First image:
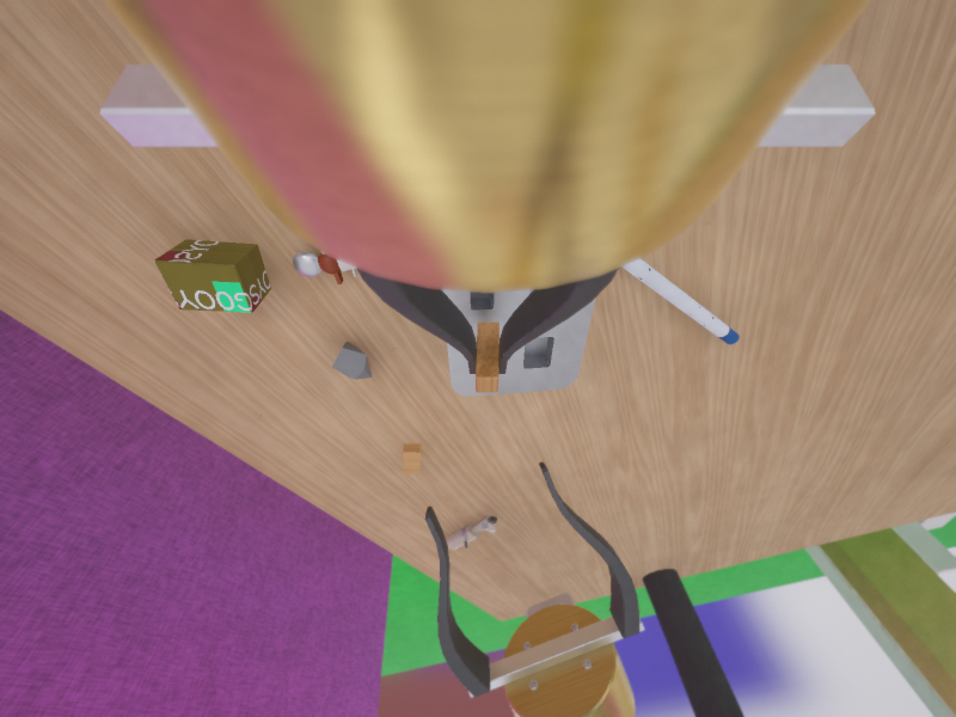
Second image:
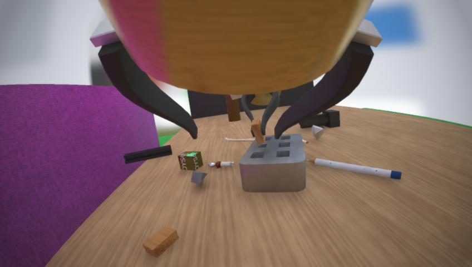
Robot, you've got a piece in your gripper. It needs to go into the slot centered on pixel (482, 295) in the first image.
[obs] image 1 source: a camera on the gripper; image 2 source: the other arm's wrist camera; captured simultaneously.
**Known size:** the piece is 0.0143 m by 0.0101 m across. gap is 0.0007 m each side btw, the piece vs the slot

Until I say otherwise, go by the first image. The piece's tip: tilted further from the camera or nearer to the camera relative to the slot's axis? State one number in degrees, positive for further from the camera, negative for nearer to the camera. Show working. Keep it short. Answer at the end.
Tip at (488, 330)
30 mm back along its center line: (487, 385)
If it were straight, that would be at (495, 370)
The difference has a component of 15.5 px further from the camera
At about 1.7 px/mm, that's 15.5 / 1.7 = 9.1 mm
Its tail end leans asin(9.1 / 30) = 18° that way, so its tip points nearer to the camera
Answer: -18
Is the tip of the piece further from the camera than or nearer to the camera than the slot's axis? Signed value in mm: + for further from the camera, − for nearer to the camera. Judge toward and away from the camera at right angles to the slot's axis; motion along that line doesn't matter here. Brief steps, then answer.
The first image: tip at (488, 330), slot at (482, 295)
The second image: tip at (261, 140), slot at (262, 145)
Let g be the gap along the axis, d the offset away from the first image's camera, and s the offset to the right in the first image
s ≈ -0.1 mm
In the first image it looks 16.7 mm out along the axis: 0.49 g + 0.87 d = 16.7
In the second image it looks 6.8 mm out along the axis: 0.96 g - 0.28 d - 0.01 s = 6.8
Solving: g = 10.9 mm, d = 13.1 mm
Answer: 13.1
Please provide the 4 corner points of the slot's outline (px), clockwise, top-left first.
(469, 281), (494, 280), (493, 309), (470, 310)
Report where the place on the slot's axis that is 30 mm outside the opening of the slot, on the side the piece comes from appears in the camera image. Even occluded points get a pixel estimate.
(488, 330)
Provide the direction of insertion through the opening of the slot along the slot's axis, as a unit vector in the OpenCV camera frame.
[-0.11, -0.64, 0.76]
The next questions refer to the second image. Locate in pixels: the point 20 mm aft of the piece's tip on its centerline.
(257, 128)
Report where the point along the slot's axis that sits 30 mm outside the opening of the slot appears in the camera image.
(260, 125)
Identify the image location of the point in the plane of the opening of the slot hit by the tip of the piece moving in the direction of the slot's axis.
(262, 148)
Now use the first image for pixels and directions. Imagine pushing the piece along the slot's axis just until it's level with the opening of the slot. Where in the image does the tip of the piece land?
(486, 318)
